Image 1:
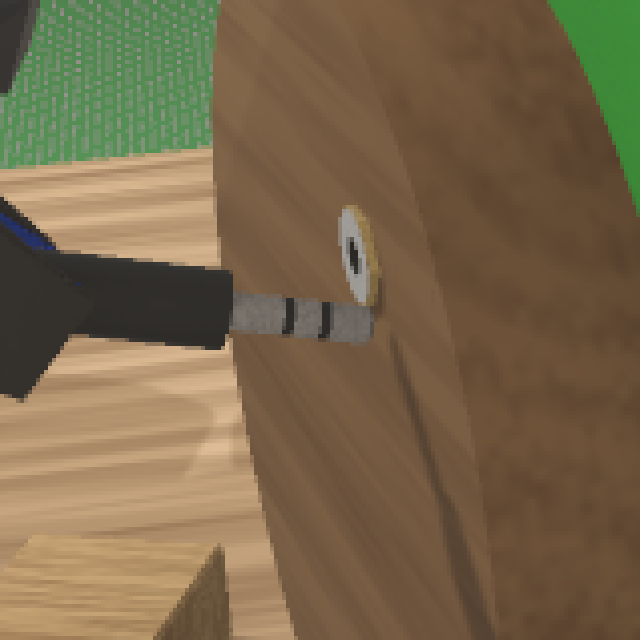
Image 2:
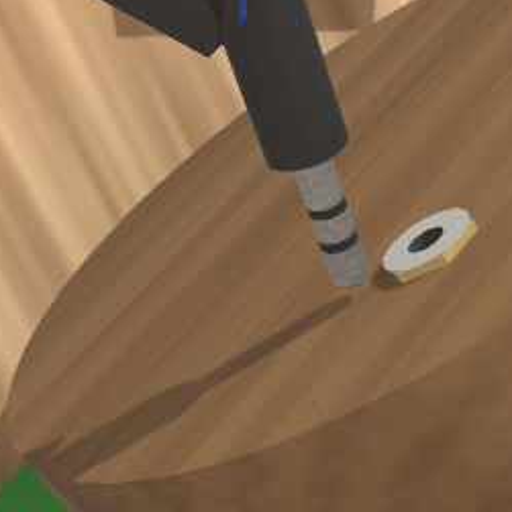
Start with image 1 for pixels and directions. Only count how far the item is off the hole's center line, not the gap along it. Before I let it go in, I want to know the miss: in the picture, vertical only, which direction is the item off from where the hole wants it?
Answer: Down
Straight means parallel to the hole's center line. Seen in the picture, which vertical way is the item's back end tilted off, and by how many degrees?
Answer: Up, 16°
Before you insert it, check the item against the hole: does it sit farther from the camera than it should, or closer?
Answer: Closer
